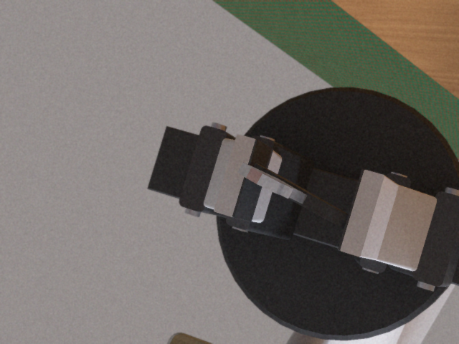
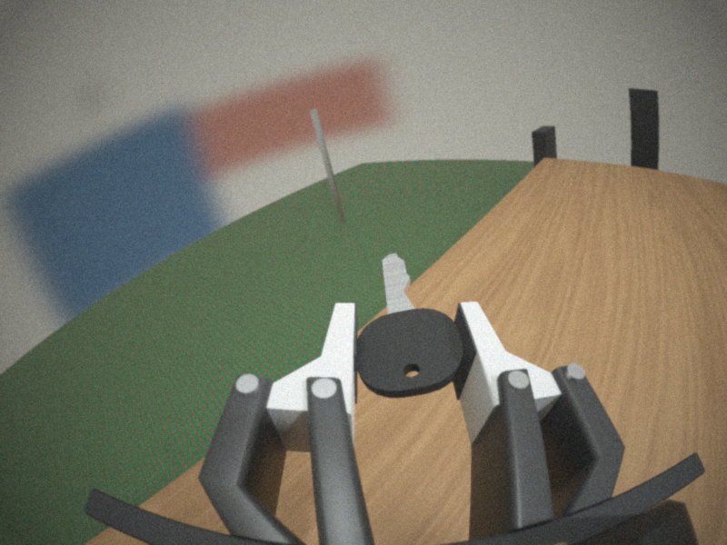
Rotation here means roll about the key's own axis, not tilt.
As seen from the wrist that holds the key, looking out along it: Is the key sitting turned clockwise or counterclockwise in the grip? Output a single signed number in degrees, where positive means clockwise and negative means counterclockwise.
-13

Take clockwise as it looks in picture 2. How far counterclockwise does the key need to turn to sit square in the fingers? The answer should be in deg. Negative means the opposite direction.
-13

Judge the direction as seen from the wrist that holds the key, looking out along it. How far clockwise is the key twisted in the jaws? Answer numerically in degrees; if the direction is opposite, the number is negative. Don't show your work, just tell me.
-13

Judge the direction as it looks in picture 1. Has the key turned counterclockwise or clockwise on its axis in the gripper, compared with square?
Clockwise
